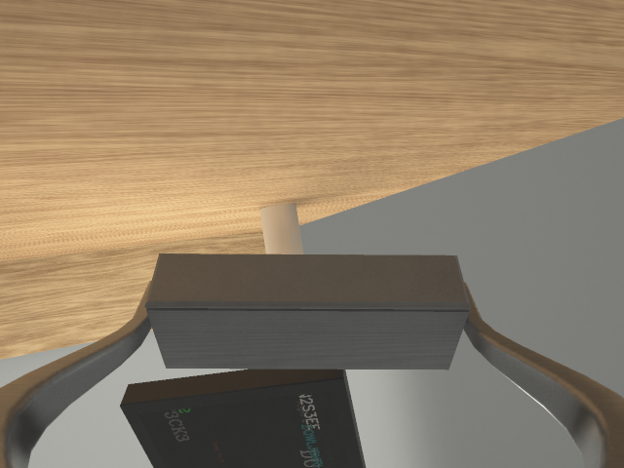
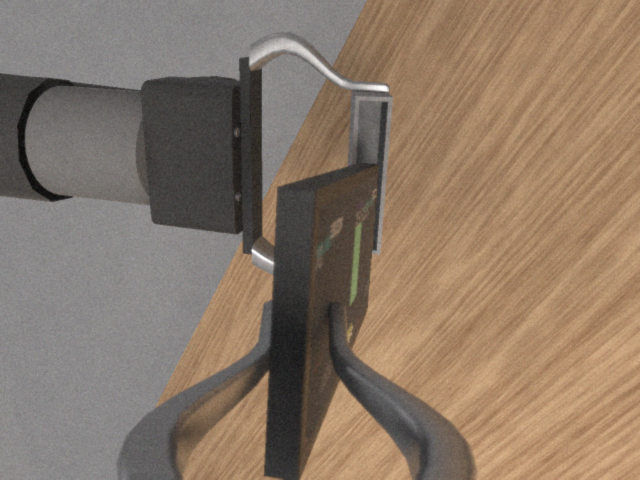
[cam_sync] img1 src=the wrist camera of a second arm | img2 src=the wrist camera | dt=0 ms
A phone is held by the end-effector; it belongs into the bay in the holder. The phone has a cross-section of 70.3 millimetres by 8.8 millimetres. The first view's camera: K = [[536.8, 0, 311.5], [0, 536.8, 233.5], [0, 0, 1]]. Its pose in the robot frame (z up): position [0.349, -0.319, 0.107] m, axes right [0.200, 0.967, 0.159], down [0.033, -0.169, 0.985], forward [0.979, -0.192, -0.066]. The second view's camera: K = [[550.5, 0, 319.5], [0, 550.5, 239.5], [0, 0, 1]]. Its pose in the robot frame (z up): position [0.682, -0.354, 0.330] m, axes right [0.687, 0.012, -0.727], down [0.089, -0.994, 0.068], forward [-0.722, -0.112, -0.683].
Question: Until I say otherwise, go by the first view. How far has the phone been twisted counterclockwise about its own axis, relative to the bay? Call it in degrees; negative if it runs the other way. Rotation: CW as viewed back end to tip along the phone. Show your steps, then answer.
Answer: Across its tip, its midline runs from (124, 393) to (341, 367)
Matched to the bay, that would run from (125, 393) to (341, 367)
So it's rolled about 1° clockwise
Final answer: -1

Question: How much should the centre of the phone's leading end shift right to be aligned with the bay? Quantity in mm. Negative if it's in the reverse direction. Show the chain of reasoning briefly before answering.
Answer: Tip at (230, 380), bay at (307, 342)
Gap along the axis ≈ 17.7 mm
Pushed straight in, it lands at (224, 348)
Its miss has a component of 83.0 px left
Scale that way ≈ 3.49 px/mm
Offset = 83.0 / 3.49 = 23.8 mm
Final answer: 23.8

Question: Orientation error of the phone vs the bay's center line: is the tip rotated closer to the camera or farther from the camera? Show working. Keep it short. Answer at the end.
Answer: Tip at (230, 380)
30 mm back along its center line: (253, 442)
If it were straight, that would be at (239, 425)
The difference has a component of 20.1 px closer to the camera
At about 2.79 px/mm, that's 20.1 / 2.79 = 7.2 mm
Its back end leans asin(7.2 / 30) = 14° that way, so its tip points farther from the camera
Final answer: Farther

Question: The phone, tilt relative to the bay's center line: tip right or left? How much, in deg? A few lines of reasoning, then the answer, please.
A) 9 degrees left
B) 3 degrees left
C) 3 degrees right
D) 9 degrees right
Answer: Tip at (230, 380)
30 mm back along its center line: (253, 442)
If it were straight, that would be at (239, 425)
The difference has a component of 13.9 px right
At about 2.94 px/mm, that's 13.9 / 2.94 = 4.7 mm
Its back end leans asin(4.7 / 30) = 9° that way, so its tip points left
Final answer: A

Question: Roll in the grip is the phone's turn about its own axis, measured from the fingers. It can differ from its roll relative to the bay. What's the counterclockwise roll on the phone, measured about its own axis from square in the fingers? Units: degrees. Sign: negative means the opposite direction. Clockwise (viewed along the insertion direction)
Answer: -1

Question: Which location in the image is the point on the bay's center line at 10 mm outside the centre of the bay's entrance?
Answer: (307, 361)

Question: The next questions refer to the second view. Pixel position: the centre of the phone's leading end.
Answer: (364, 238)

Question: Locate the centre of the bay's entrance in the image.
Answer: (368, 179)

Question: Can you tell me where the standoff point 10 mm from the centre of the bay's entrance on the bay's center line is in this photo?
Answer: (370, 185)

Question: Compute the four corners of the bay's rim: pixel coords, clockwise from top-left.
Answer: (359, 100), (388, 101), (376, 250), (350, 250)

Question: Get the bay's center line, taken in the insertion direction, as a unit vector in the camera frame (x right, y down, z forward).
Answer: [-0.01, -0.37, 0.93]

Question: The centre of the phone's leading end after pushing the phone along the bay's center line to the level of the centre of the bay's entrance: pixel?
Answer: (361, 225)

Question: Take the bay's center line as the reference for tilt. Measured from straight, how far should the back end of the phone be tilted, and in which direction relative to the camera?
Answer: 14°, away from the camera
